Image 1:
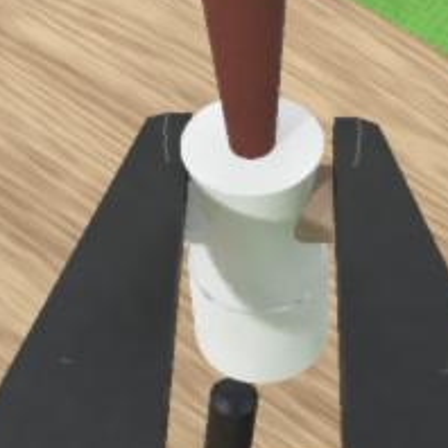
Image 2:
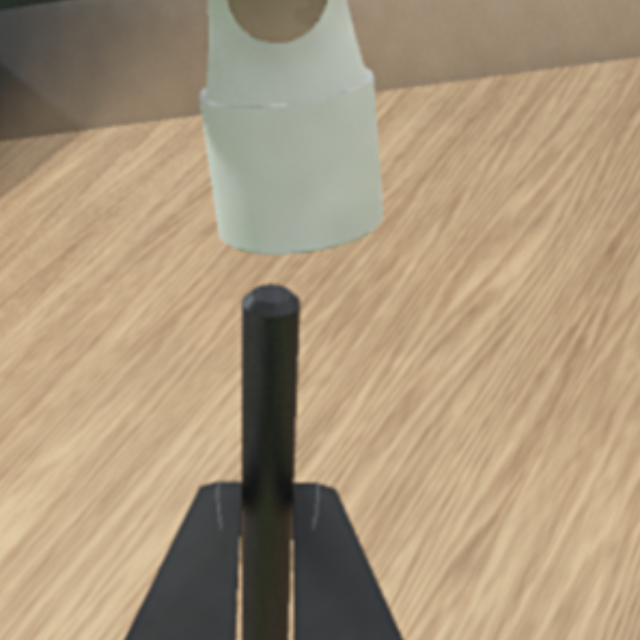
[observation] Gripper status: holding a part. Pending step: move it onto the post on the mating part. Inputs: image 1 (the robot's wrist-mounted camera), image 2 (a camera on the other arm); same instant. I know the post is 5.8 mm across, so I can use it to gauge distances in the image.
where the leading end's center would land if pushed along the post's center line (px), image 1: (255, 376)
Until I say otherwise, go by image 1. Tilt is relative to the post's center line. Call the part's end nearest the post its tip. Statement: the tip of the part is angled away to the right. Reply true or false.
true
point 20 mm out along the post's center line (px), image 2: (275, 89)
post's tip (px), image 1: (235, 390)
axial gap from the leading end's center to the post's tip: 8 mm
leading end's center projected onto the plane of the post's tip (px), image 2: (298, 304)
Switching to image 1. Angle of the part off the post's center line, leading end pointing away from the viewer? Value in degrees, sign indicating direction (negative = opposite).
7.8
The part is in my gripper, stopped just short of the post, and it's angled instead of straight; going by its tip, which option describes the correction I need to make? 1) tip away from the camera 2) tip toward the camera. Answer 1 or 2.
2
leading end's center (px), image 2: (301, 226)
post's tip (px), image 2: (271, 293)
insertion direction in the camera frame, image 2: [-0.01, 0.80, 0.60]
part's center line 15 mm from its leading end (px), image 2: (282, 57)
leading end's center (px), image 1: (262, 328)
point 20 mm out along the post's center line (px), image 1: (251, 267)
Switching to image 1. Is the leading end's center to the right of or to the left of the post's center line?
right
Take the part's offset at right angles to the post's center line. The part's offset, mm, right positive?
2 mm
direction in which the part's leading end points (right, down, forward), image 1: [0.03, 0.72, 0.70]
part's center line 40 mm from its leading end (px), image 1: (248, 71)
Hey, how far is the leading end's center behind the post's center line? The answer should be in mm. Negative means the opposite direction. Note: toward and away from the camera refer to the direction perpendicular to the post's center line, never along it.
3
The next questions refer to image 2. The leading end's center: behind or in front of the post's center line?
in front
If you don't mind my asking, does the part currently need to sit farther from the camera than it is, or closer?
farther
